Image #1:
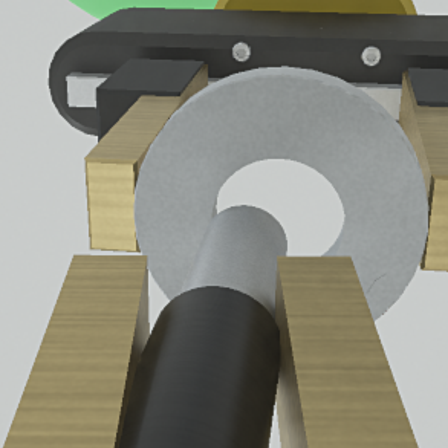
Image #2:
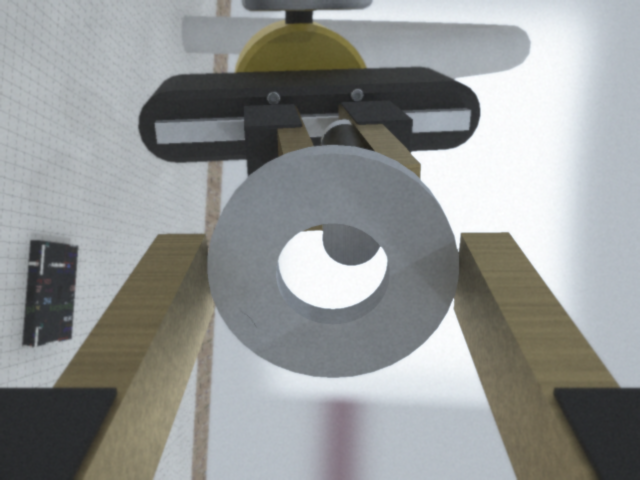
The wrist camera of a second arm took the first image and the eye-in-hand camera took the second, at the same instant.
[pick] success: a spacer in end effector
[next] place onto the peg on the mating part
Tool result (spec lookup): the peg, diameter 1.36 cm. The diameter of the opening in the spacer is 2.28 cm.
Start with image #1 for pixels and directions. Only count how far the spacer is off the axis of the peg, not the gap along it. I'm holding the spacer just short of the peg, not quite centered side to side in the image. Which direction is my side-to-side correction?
Leftward.
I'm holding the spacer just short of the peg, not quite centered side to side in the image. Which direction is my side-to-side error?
Rightward.
